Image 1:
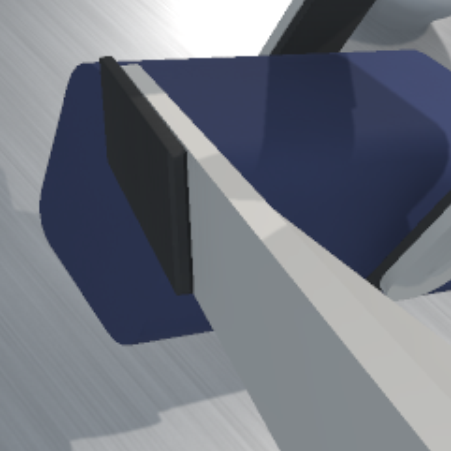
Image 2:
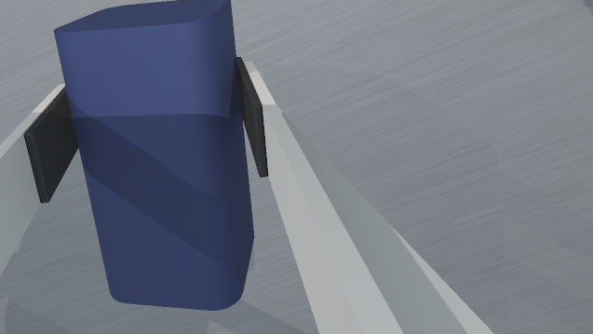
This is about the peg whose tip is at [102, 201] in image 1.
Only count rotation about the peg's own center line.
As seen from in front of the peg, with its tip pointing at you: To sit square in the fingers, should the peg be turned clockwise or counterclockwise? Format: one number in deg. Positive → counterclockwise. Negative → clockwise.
-15
